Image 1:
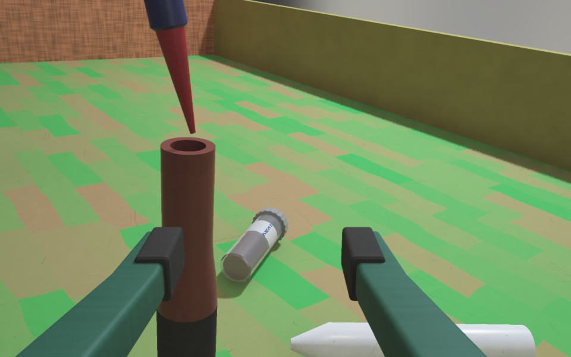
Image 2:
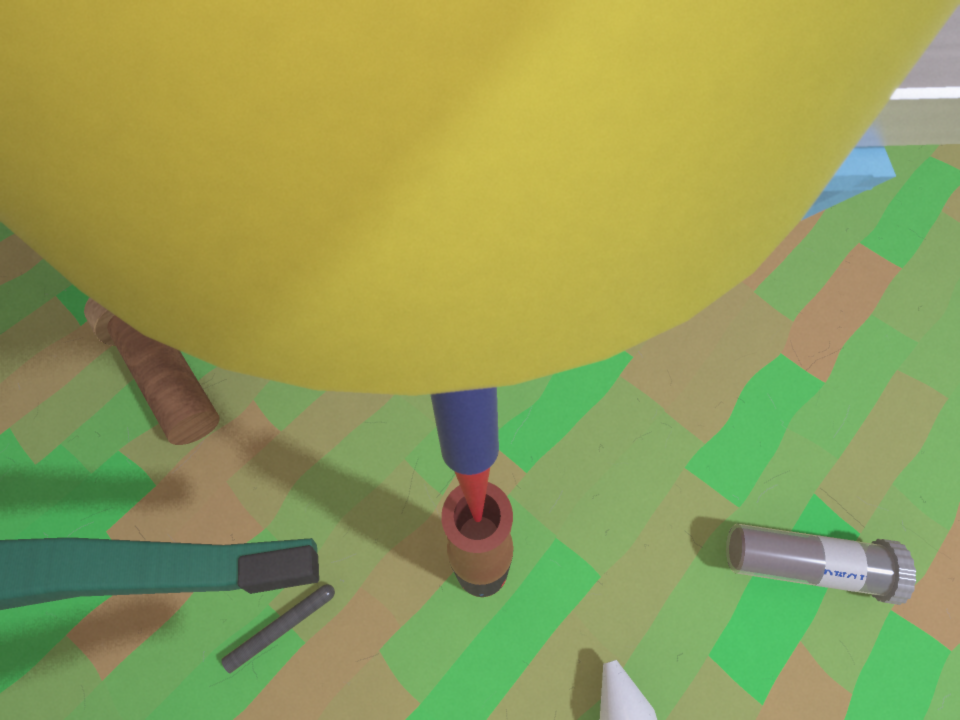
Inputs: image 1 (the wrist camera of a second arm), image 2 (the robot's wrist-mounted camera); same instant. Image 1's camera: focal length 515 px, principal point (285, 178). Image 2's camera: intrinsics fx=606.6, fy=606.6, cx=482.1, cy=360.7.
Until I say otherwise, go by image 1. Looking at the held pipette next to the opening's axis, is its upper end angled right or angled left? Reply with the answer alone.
left

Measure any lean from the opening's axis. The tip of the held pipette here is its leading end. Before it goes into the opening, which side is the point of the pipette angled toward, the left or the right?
It's angled toward the right.

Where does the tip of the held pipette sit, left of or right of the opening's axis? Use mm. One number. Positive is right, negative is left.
1.6

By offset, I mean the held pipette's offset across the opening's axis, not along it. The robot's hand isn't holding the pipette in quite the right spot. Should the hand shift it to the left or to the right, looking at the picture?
It should shift it to the left.

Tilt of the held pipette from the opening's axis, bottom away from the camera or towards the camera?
towards

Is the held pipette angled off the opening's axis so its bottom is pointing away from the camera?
no
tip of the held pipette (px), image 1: (192, 132)
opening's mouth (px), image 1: (188, 145)
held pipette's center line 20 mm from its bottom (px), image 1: (180, 76)
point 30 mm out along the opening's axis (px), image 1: (188, 60)
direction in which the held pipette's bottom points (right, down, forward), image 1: [0.14, 0.92, 0.37]
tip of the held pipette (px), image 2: (477, 518)
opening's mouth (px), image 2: (477, 515)
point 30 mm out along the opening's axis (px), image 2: (474, 490)
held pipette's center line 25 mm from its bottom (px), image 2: (472, 474)
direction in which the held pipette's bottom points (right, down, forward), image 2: [0.04, 0.61, 0.79]
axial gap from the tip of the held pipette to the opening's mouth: 4.8 mm
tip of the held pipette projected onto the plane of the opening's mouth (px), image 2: (478, 521)
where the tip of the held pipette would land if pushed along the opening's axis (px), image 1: (192, 145)

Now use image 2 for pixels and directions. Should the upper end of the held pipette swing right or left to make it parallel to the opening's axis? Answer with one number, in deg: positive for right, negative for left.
1.7
